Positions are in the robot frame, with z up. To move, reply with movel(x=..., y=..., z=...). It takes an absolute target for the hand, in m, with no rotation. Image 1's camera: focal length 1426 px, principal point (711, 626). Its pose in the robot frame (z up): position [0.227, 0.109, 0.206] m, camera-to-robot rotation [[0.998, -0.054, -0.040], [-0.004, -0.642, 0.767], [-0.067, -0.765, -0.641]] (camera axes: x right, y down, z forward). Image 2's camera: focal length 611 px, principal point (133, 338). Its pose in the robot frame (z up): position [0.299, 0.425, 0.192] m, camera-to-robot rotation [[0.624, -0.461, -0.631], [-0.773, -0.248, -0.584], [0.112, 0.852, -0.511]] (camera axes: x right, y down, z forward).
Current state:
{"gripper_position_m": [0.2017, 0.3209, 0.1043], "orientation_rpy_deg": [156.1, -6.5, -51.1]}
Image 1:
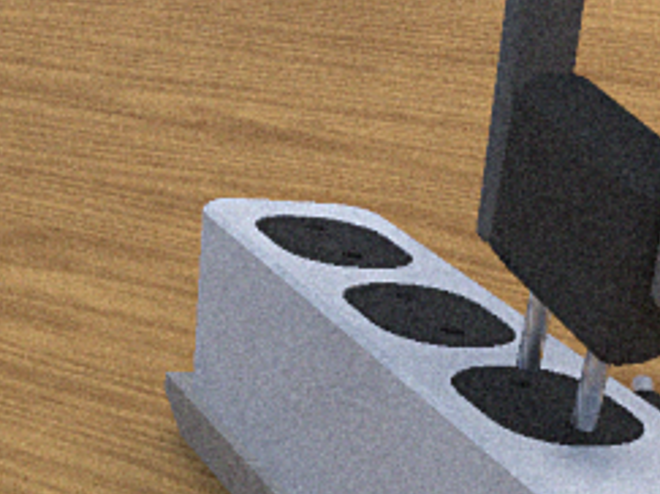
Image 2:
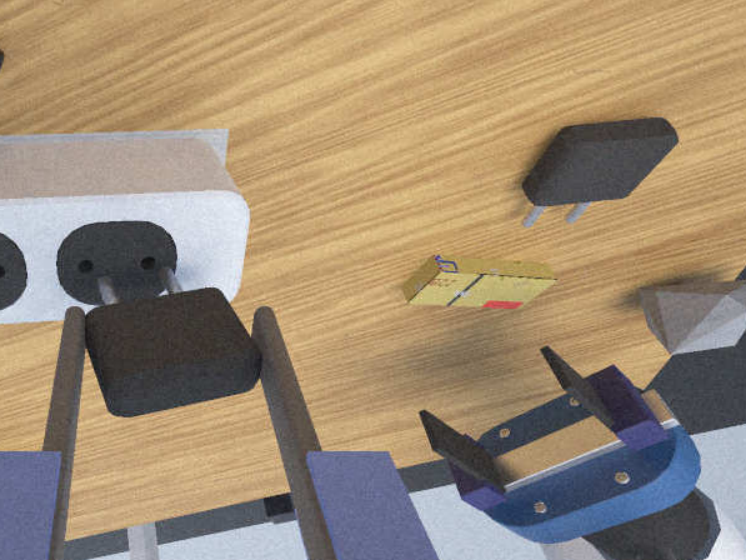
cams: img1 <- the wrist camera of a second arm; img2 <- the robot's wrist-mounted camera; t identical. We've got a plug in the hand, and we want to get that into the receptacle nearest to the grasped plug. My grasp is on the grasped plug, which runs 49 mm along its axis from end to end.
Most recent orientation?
[156.1, -6.5, -51.1]
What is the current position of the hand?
[0.2017, 0.3209, 0.1043]
